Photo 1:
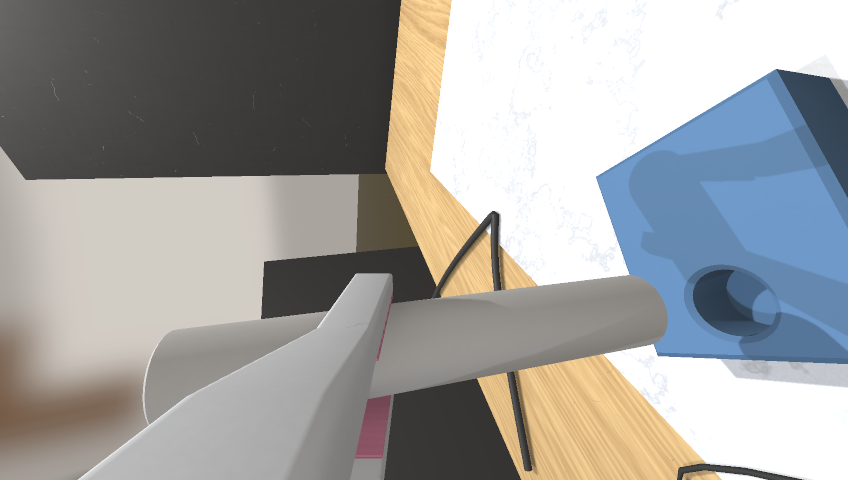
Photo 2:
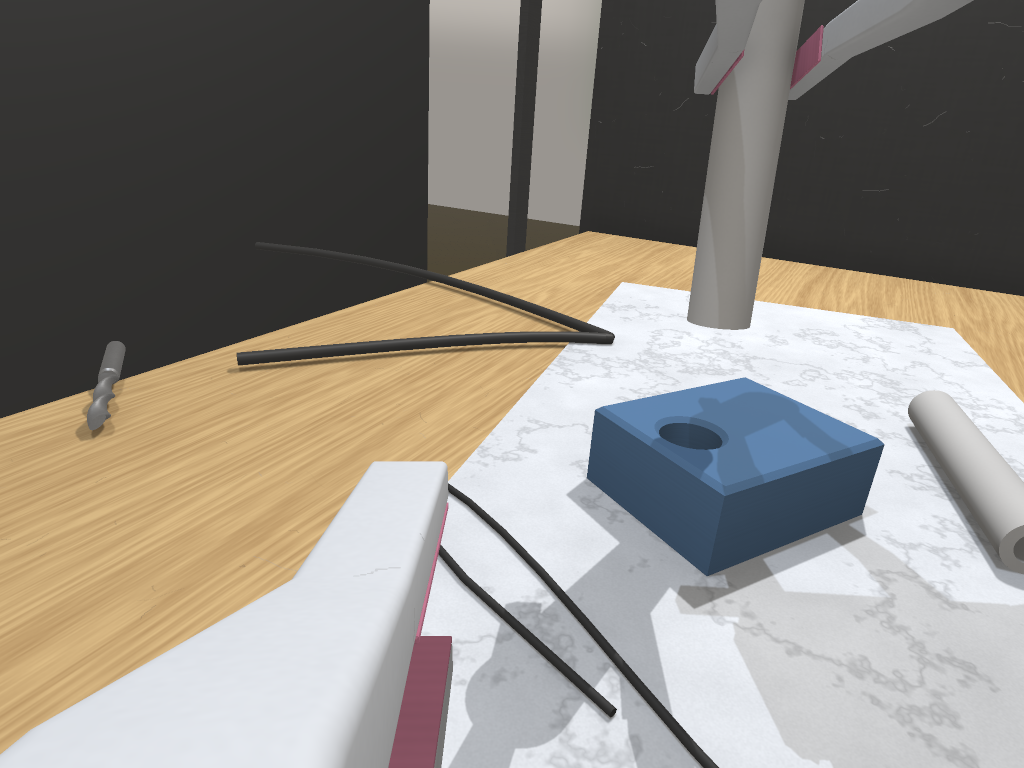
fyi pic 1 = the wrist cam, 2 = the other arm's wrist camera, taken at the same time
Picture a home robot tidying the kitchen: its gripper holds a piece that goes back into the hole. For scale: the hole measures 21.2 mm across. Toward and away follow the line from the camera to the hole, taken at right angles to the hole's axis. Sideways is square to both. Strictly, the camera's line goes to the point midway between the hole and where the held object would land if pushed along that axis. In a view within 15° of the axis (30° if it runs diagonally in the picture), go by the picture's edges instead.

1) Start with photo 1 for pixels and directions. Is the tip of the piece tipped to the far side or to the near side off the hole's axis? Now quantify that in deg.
5° to the near side
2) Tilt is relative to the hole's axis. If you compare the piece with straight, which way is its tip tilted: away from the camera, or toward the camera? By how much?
Toward the camera, 5 degrees
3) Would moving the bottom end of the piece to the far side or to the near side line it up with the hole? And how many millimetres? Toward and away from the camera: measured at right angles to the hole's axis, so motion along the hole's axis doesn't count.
0.6 mm to the near side
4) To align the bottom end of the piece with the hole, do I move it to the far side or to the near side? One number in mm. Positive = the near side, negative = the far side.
0.6
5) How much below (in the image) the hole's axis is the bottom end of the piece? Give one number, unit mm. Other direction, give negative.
-4.3
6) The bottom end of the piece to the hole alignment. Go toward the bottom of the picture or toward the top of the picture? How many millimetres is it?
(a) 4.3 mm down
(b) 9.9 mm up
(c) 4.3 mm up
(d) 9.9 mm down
a
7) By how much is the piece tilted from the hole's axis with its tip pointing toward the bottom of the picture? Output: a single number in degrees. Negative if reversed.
3
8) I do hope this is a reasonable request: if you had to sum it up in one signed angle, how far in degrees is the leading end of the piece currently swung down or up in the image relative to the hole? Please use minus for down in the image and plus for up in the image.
-3°
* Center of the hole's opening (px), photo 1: (726, 303)
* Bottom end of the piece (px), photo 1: (633, 309)
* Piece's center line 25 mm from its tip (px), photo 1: (557, 321)
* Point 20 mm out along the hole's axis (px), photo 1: (685, 313)
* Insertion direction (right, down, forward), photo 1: [0.94, -0.09, 0.34]
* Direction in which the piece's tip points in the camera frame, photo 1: [0.97, -0.07, 0.25]
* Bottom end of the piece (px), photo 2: (718, 322)
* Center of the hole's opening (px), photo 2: (691, 432)
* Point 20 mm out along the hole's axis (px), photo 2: (701, 377)
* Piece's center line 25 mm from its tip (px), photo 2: (730, 244)
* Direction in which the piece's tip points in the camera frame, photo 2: [-0.05, 0.95, 0.30]
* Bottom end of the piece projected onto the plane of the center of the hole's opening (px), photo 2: (697, 428)
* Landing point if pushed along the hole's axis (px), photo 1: (717, 290)
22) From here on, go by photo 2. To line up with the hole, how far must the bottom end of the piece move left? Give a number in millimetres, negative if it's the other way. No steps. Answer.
1.9
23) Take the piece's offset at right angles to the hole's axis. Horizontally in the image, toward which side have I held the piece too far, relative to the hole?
The right.
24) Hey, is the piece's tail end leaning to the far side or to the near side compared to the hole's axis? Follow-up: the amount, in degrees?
5° to the far side
